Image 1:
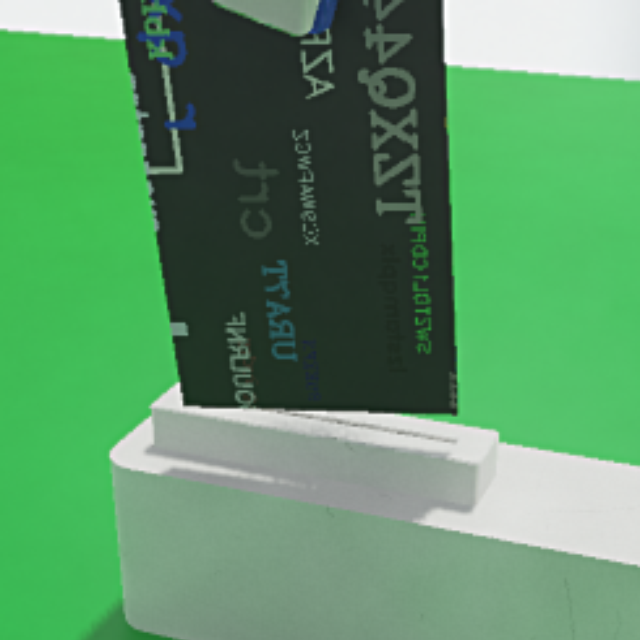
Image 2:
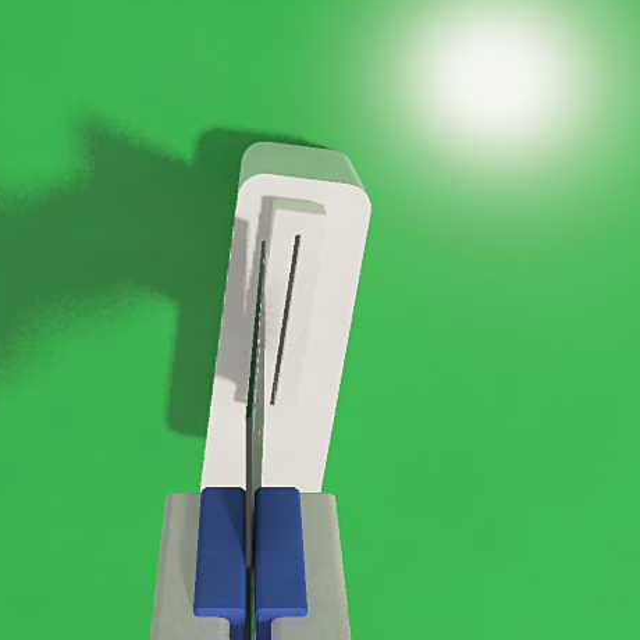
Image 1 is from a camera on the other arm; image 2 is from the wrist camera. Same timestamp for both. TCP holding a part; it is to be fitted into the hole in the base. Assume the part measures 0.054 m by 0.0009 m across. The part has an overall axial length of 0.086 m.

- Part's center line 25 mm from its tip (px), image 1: (305,284)
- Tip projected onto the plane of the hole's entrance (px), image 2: (263,325)
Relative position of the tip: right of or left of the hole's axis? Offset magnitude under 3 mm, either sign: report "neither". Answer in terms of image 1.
neither
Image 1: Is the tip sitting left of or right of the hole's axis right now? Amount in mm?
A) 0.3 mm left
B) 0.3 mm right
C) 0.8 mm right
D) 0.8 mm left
D
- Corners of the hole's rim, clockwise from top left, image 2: (295,237), (300,238), (274,403), (270,402)
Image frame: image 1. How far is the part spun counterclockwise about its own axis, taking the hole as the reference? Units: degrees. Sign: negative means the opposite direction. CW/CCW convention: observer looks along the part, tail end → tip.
7
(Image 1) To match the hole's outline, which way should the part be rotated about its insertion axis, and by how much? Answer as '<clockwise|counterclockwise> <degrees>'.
clockwise 7
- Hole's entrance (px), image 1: (322,418)
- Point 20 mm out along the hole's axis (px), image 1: (322,320)
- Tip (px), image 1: (318,410)
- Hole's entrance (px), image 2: (284,323)
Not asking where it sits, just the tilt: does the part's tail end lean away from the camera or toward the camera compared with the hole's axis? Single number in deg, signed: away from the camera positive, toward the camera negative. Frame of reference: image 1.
-1
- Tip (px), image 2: (263,333)
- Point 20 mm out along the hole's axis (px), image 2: (287,362)
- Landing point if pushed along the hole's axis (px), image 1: (318,431)
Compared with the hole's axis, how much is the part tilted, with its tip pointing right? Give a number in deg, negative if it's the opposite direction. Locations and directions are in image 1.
5
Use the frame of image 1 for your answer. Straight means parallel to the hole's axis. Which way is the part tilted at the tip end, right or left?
Right
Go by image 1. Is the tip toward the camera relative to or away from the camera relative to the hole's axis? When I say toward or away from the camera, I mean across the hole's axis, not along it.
Toward
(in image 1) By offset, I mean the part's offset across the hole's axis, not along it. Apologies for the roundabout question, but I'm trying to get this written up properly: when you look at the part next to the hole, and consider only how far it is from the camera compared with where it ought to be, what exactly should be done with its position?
Move it farther from the camera
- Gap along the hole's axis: 4.4 mm
